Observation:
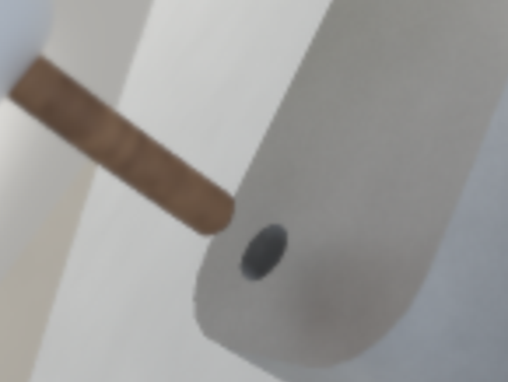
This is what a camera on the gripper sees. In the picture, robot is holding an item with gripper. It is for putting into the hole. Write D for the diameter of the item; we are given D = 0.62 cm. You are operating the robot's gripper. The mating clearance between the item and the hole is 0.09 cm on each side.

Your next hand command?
It's lined up and straight, so push it straight in.
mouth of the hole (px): [263, 252]
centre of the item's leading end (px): [222, 219]
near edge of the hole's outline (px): [278, 262]
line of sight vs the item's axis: 60 degrees
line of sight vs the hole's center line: 57 degrees
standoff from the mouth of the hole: 7.5 mm
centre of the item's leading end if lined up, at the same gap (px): [219, 222]
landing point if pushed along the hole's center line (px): [265, 248]
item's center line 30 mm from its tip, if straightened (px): [26, 79]
